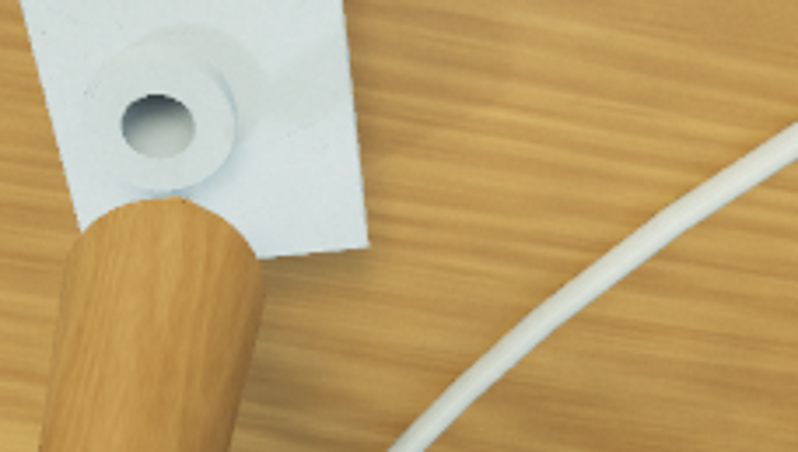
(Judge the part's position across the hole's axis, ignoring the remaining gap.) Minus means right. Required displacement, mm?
4.3 mm

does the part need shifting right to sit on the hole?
no

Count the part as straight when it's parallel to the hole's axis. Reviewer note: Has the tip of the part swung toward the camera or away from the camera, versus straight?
The tip has swung 12° away from the camera.

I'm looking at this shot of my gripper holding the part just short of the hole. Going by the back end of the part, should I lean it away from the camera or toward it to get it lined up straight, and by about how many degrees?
Away from the camera, 12°

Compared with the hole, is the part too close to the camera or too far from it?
Too far

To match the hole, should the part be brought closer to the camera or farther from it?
Closer

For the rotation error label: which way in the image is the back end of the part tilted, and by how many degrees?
Left, 2°

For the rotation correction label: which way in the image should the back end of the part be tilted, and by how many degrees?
Right, 2°

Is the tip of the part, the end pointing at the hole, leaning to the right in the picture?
Yes
